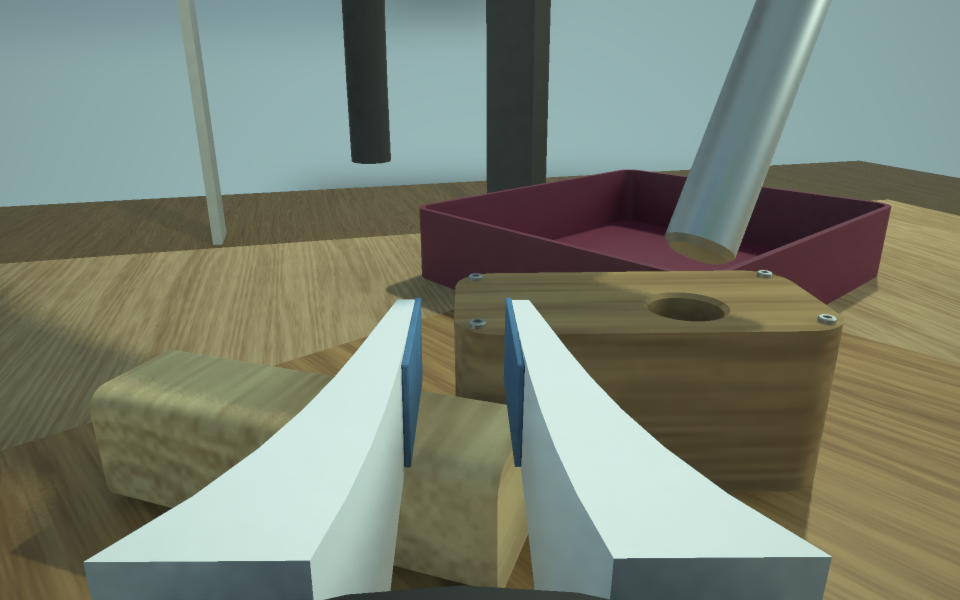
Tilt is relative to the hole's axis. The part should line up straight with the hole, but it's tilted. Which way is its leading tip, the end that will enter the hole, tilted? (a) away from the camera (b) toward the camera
b

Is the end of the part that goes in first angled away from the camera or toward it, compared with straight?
toward

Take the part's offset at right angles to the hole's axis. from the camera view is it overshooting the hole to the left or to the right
to the right

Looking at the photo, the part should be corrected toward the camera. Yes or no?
Yes

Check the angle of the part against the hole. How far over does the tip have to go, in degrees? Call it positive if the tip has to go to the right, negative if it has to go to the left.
+14°
